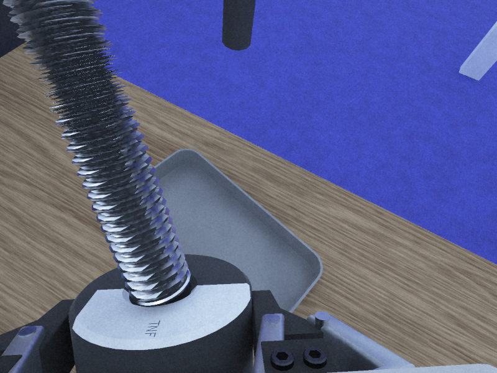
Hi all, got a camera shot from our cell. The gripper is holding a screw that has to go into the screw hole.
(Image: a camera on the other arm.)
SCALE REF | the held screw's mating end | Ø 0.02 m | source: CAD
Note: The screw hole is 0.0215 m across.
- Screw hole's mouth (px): [160, 286]
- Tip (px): [162, 286]
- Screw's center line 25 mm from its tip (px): [136, 220]
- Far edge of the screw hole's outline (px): [159, 273]
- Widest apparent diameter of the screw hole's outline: 64 px
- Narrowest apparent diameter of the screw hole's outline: 29 px
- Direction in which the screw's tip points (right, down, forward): [0.20, 0.90, 0.39]
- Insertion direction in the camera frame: [0.02, 0.98, 0.20]
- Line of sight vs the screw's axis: 55.7°
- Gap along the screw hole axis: 4.2 mm
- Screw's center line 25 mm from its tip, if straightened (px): [156, 212]
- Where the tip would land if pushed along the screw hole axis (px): [163, 298]
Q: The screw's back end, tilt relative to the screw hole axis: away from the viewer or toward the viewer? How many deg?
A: 8.4° toward
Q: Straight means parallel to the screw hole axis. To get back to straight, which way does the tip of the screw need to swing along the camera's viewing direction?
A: Toward the camera
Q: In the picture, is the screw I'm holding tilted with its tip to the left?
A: No
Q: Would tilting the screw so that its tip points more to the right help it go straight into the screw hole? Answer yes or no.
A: no
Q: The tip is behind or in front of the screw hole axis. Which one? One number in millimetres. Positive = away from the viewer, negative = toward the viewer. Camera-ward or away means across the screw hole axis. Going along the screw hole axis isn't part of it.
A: -8.3
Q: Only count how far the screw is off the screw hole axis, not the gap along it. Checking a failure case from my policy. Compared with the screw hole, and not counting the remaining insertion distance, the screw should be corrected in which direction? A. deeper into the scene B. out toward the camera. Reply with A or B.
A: A
